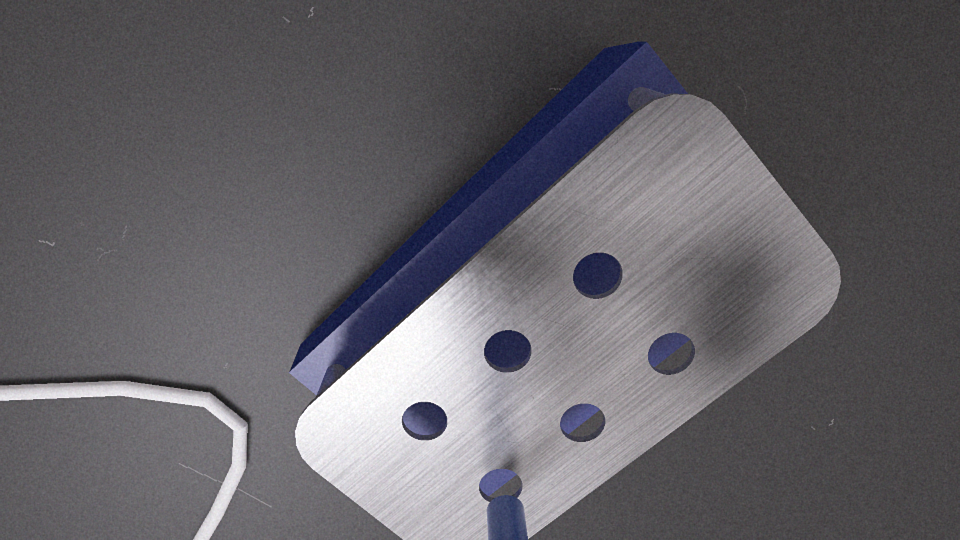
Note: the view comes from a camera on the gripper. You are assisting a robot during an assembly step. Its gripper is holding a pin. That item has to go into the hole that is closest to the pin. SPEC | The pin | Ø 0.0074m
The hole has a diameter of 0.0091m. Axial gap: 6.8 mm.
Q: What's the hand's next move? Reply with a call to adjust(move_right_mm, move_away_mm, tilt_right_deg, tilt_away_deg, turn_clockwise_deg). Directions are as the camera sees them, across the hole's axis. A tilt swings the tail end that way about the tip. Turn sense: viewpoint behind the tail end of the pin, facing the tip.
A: adjust(-0.5, -0.2, 0, 0, 0)
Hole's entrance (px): (500, 486)
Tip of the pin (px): (505, 510)
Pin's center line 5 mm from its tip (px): (507, 529)
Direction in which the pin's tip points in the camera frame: [-0.03, -0.35, 0.94]
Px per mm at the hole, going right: 4.8
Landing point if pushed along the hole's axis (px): (503, 487)
